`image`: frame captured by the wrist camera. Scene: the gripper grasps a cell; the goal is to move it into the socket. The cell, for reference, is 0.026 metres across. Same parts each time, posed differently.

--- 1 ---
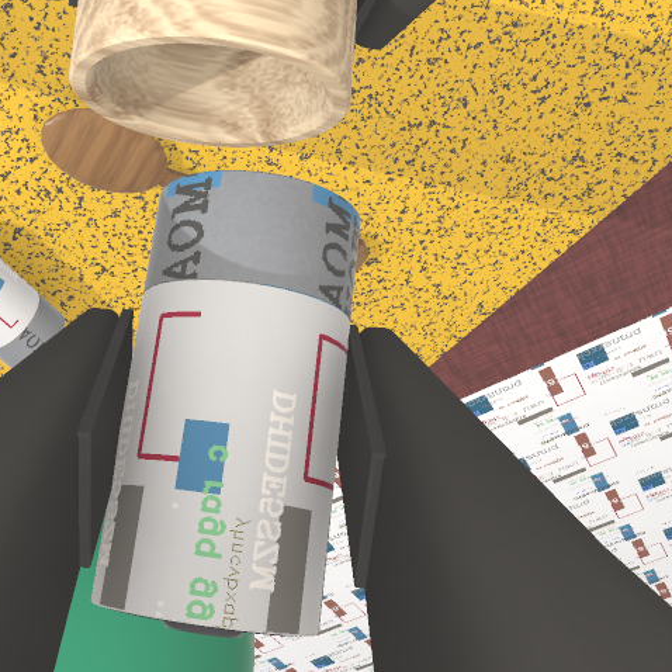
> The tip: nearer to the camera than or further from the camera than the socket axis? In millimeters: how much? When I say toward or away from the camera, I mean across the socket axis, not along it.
8 mm further
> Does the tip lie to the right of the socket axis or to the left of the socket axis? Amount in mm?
8 mm right
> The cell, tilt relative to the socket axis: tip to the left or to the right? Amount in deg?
3° right
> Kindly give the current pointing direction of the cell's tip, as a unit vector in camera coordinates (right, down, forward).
[0.14, -0.95, 0.29]

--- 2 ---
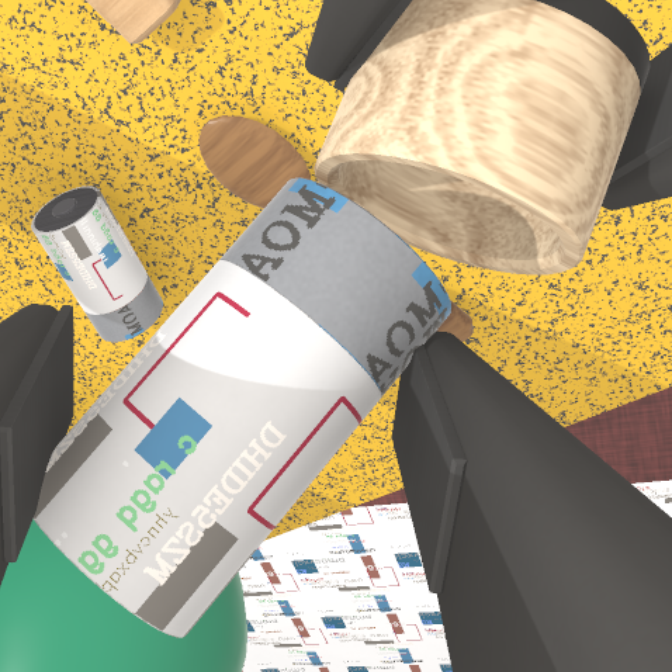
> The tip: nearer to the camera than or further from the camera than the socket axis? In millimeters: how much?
1 mm further
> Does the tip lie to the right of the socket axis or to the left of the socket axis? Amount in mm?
7 mm left
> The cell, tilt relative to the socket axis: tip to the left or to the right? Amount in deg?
18° right
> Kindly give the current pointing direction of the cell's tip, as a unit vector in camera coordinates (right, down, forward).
[0.65, -0.75, 0.13]

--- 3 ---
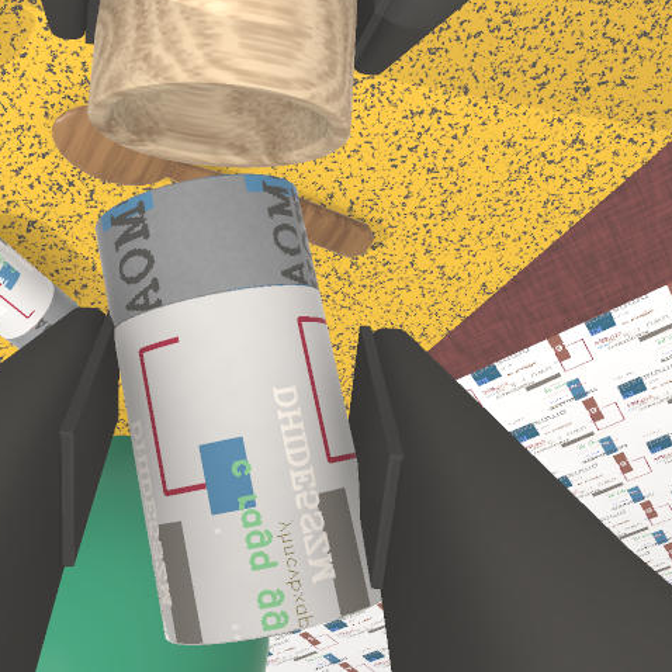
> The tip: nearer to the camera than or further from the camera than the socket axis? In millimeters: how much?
2 mm nearer
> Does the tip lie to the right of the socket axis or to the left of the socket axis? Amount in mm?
2 mm left
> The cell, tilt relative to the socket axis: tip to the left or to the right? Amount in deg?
15° left
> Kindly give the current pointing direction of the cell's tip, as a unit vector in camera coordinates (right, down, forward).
[-0.19, -0.96, 0.21]

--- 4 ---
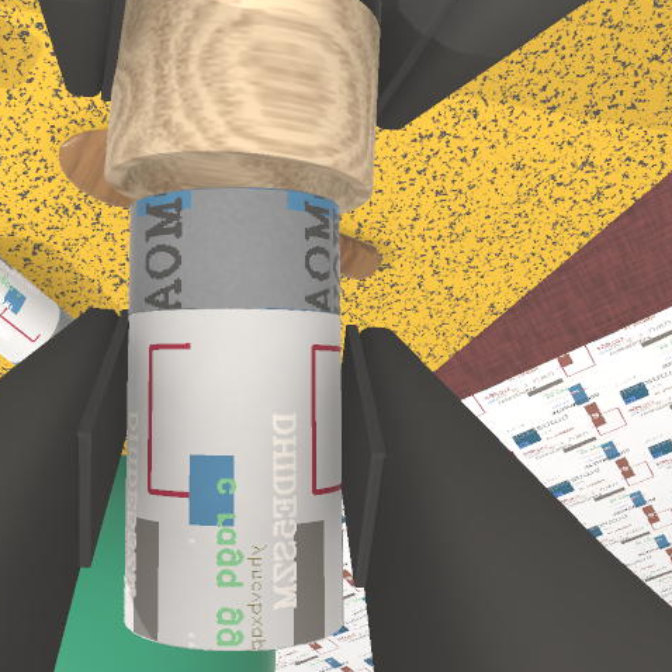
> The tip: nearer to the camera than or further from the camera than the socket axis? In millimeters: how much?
3 mm nearer
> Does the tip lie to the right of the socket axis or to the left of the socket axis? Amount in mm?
0 mm
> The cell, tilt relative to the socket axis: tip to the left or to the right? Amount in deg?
4° left
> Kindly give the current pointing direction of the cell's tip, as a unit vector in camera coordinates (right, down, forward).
[0.00, -0.99, 0.10]

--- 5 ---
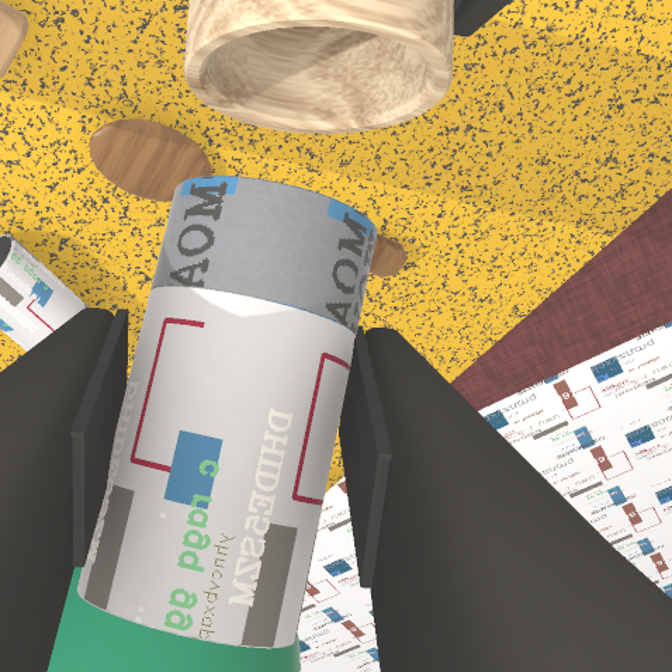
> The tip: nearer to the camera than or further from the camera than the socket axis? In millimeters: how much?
1 mm further
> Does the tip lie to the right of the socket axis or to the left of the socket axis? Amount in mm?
4 mm left
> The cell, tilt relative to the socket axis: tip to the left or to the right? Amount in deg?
9° right
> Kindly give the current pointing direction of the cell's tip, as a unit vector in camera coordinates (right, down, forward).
[0.22, -0.96, 0.19]

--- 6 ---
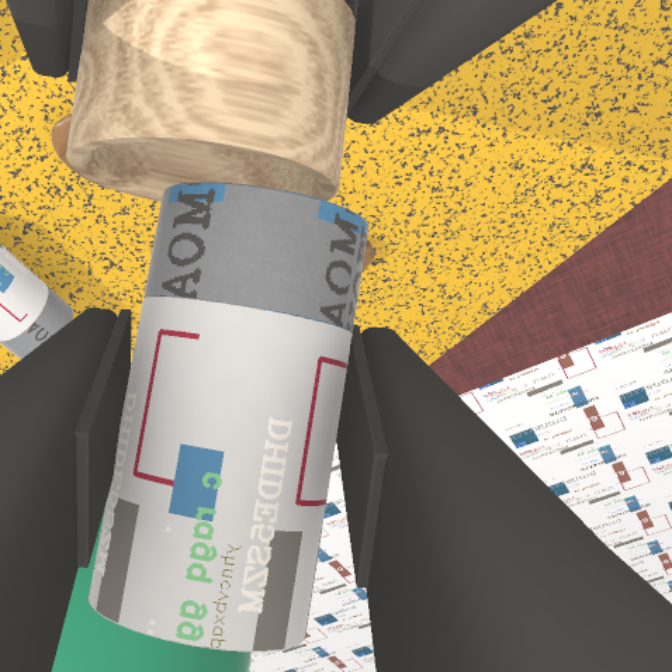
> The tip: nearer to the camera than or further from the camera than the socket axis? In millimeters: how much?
0 mm
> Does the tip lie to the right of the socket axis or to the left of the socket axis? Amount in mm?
8 mm right
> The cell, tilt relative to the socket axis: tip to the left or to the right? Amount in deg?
3° right
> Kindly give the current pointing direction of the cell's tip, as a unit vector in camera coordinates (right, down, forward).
[0.17, -0.98, 0.12]

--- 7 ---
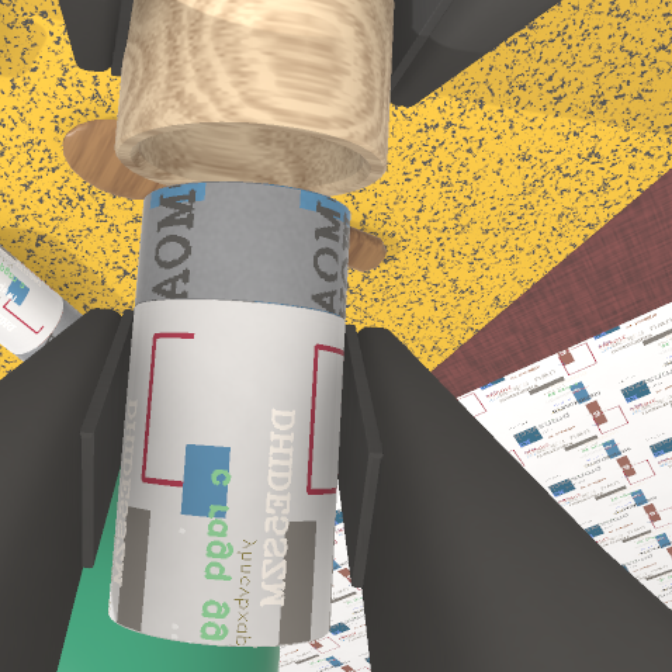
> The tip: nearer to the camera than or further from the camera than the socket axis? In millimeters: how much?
0 mm
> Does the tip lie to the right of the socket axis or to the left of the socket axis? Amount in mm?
0 mm
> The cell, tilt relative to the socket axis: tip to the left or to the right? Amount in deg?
0°
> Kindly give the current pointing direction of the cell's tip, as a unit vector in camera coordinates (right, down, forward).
[0.07, -0.99, 0.16]

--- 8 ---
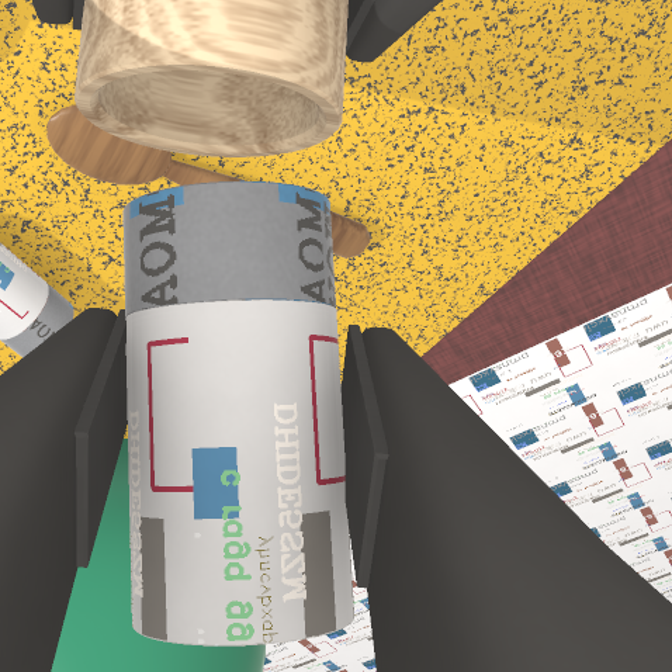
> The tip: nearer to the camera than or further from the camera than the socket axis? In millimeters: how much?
1 mm nearer
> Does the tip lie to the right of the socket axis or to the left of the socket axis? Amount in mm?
3 mm right
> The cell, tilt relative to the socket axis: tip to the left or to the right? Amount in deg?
6° left
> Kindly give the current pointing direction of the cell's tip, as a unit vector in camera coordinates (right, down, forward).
[-0.04, -0.99, 0.16]
